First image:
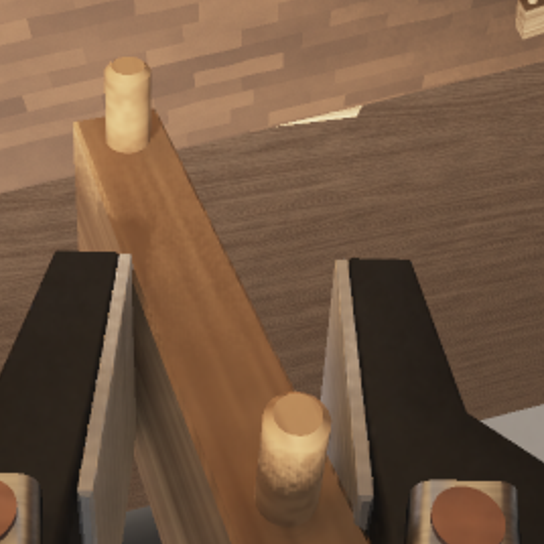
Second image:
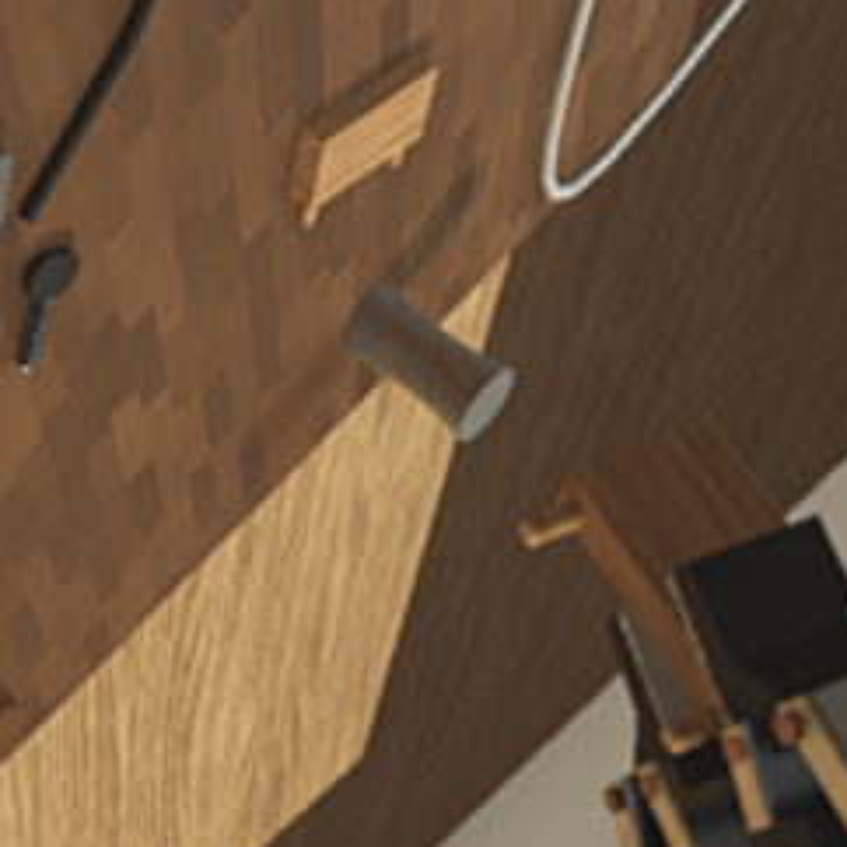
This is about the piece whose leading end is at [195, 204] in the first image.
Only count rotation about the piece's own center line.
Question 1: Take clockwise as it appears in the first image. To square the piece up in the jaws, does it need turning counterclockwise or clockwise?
clockwise
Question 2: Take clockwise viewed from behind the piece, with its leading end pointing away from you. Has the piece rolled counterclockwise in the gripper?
no
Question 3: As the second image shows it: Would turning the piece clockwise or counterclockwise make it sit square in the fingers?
clockwise
